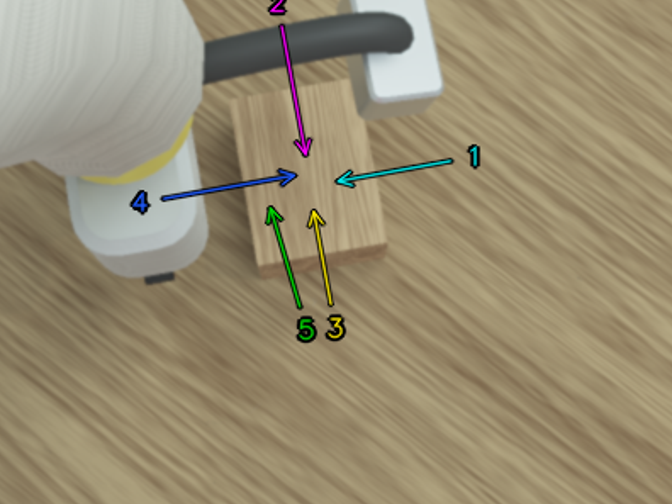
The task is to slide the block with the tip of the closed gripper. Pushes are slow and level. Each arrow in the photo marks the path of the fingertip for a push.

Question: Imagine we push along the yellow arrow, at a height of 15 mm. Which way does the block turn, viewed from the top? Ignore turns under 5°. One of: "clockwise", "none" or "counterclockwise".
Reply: none
